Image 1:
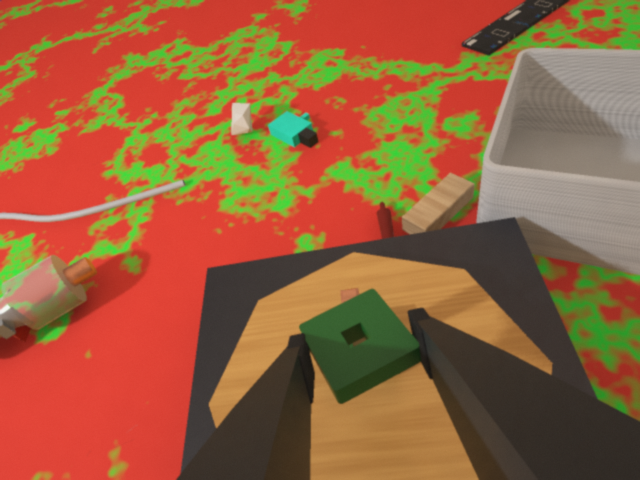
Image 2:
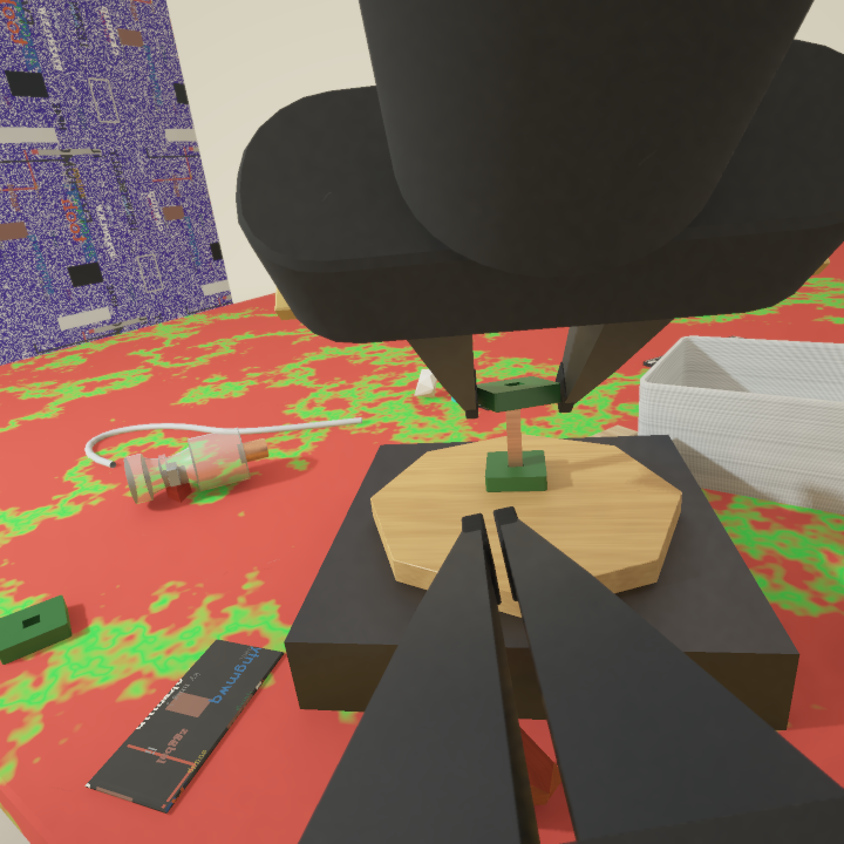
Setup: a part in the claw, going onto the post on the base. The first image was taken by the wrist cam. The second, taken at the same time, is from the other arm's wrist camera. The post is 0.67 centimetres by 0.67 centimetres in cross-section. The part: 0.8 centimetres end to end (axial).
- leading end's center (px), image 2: [515, 402]
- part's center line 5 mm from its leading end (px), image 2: [514, 390]
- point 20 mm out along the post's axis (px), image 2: [510, 353]
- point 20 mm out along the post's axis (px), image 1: [341, 262]
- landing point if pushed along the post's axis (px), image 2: [516, 416]
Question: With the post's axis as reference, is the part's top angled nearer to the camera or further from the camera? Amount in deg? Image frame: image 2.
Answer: further, 9.7°
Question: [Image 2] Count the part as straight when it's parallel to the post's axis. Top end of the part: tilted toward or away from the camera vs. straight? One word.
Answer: away
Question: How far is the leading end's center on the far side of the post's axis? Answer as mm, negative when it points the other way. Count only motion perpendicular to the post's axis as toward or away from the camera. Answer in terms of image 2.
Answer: -25.1
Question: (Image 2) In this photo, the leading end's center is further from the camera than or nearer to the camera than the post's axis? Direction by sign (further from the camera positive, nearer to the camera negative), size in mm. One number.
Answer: -25.1
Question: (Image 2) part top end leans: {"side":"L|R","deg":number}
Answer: {"side":"L","deg":1.8}
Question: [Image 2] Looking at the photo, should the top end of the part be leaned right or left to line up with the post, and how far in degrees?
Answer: Right, 1.8°
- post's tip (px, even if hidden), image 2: [512, 395]
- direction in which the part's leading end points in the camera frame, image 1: [0.25, 0.73, 0.64]
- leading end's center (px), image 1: [359, 349]
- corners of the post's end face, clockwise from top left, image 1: [342, 290], [355, 288], [356, 299], [343, 301]
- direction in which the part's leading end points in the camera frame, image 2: [0.11, 0.97, 0.21]
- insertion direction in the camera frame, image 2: [0.10, 0.92, 0.37]
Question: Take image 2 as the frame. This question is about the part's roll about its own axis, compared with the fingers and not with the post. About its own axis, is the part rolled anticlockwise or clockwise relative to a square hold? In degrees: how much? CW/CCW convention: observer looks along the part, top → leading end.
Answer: anticlockwise, 17.7°
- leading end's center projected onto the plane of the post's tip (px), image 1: [362, 358]
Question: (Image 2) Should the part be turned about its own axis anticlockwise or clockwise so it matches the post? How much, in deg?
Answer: clockwise, 22.9°
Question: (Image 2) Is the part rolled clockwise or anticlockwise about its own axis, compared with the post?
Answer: anticlockwise
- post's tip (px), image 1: [349, 295]
